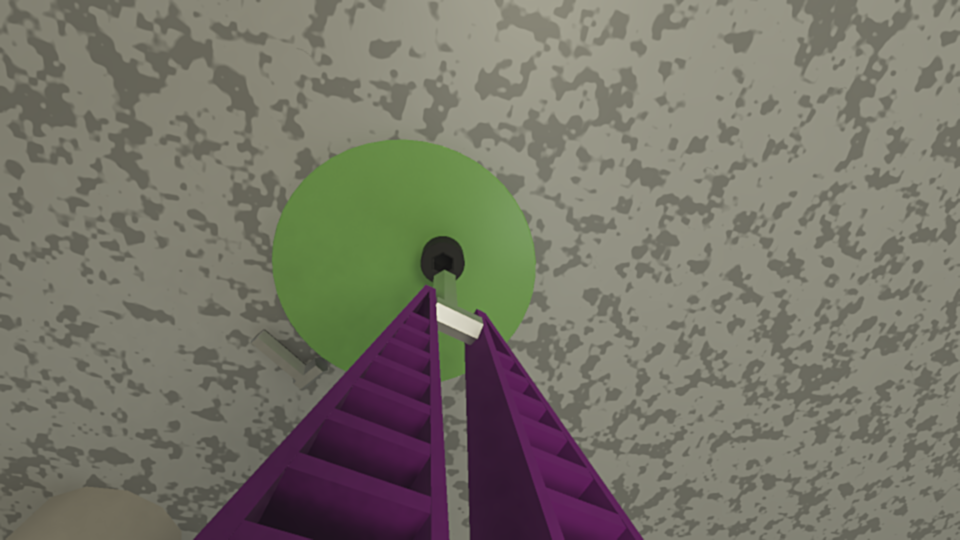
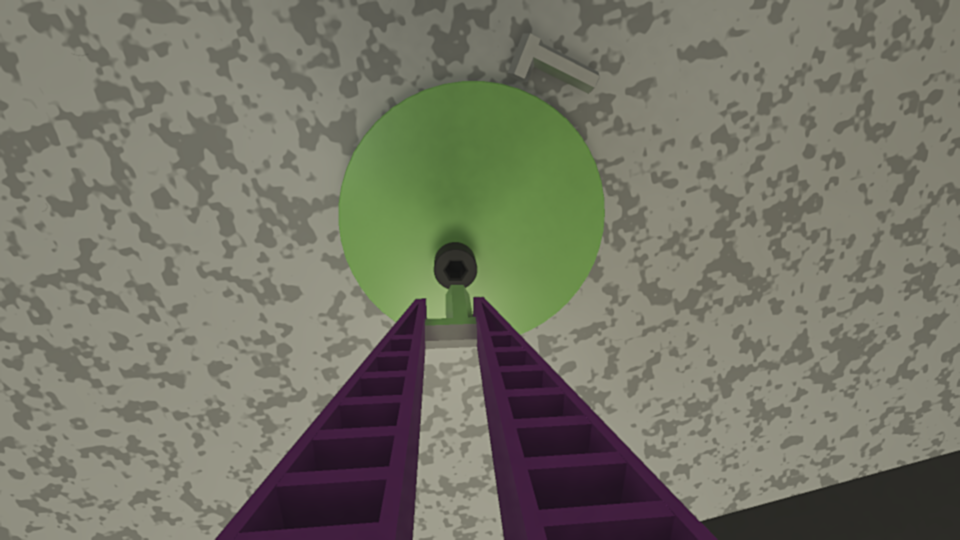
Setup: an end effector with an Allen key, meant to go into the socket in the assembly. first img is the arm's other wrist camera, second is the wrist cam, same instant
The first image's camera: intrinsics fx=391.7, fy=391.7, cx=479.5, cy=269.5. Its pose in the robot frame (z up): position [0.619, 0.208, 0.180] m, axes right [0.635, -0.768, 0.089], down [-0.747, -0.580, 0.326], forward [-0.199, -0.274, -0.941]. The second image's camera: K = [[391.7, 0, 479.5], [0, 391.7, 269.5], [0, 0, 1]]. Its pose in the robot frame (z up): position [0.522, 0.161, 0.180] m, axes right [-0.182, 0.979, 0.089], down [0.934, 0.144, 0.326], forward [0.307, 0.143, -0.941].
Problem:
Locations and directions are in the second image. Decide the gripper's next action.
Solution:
Twist the Allen key 2.5° clockwise, as seen from its tail end. Move the Allen key 1.4 mm to the near side. Then push it straight in.
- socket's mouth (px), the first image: [442, 264]
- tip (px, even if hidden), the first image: [444, 280]
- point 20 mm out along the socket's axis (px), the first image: [442, 280]
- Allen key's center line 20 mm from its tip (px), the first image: [444, 302]
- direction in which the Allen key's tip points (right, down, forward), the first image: [-0.09, -0.33, 0.94]
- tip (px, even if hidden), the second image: [457, 294]
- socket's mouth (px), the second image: [455, 270]
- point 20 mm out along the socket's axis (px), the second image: [457, 287]
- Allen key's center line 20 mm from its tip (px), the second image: [459, 316]
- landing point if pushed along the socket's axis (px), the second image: [455, 273]
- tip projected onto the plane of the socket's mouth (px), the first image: [444, 261]
